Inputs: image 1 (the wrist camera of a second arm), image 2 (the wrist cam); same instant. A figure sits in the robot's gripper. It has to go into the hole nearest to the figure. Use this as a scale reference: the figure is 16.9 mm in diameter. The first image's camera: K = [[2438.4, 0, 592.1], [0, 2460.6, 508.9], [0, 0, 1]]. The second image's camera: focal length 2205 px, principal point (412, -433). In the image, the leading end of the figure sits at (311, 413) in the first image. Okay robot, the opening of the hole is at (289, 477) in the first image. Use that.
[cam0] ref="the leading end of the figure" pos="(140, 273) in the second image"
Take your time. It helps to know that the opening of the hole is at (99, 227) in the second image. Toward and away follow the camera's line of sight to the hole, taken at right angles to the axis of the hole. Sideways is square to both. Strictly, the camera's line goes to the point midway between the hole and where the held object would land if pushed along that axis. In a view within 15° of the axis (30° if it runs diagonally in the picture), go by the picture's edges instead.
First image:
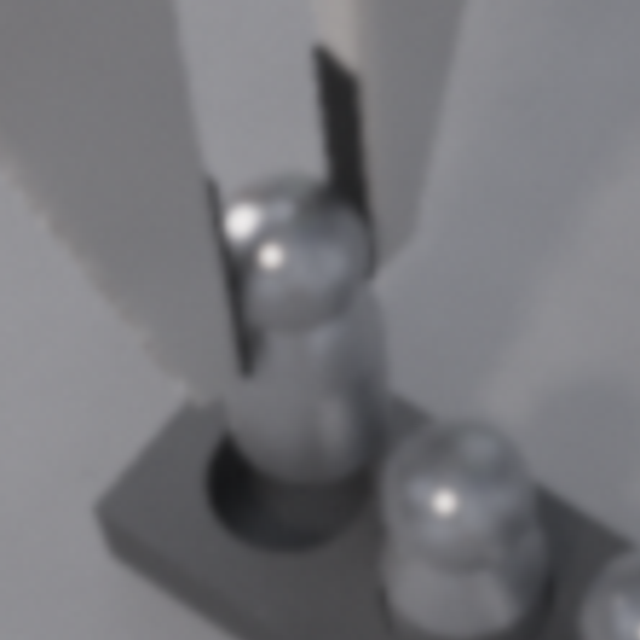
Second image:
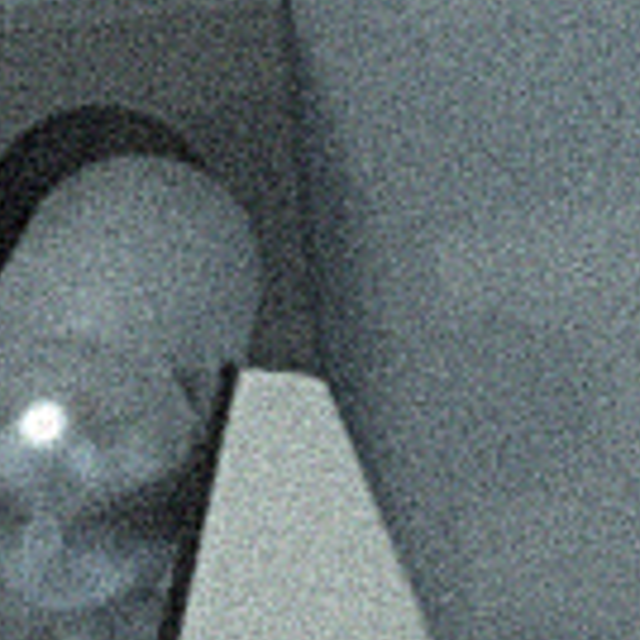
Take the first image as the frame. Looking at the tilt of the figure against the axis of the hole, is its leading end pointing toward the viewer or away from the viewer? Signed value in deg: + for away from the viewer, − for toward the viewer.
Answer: +2

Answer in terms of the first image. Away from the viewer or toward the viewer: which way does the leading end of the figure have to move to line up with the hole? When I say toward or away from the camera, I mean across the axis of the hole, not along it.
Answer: Toward

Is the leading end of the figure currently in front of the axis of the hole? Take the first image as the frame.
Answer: No

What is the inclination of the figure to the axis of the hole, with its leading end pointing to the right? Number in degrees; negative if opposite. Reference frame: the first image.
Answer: -1
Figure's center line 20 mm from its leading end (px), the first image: (297, 318)
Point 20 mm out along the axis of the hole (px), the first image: (268, 384)
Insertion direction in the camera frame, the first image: [0.00, 0.45, 0.89]
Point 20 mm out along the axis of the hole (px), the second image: (55, 314)
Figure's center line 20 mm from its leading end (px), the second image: (98, 387)
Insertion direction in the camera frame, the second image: [0.00, 0.02, 1.00]
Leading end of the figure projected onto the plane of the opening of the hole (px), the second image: (155, 235)
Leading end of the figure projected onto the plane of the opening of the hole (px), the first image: (319, 454)

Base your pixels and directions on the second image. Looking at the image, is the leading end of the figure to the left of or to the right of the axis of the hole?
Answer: Right

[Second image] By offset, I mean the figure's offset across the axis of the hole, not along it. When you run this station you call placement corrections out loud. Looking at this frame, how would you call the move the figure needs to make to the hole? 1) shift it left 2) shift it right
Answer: 1
